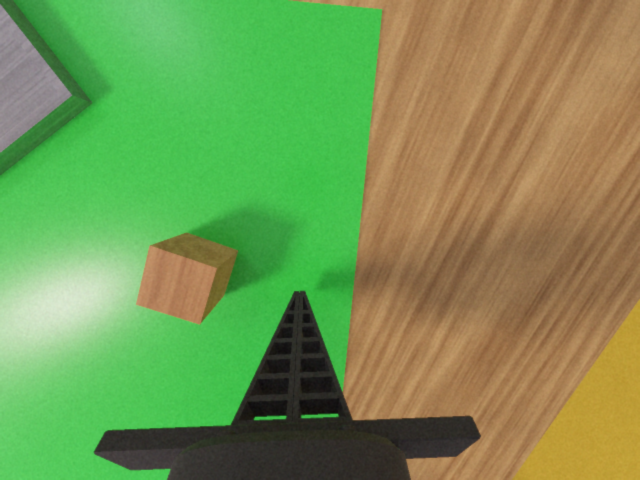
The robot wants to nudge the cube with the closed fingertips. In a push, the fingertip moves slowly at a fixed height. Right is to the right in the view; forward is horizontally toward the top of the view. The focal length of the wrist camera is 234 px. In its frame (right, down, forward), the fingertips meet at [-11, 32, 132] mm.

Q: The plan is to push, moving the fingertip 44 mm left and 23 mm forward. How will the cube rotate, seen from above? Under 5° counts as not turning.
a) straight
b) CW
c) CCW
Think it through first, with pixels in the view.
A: The push goes from [300, 297] to [218, 259].
In the view, it goes mostly left.
The center of mass is at [192, 274]. Projected to the push's height, it's at [196, 271].
The push's line passes above the center of mass.
Pushing left, above the center of mass, turns it counterclockwise.
Answer: c

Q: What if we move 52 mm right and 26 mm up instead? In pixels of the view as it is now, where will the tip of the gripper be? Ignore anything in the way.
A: [410, 322]

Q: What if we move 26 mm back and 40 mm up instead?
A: [295, 396]

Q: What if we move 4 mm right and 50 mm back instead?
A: [309, 372]

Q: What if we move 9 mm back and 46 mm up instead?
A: [293, 374]

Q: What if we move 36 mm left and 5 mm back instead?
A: [237, 305]

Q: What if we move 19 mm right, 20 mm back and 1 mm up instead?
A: [334, 328]
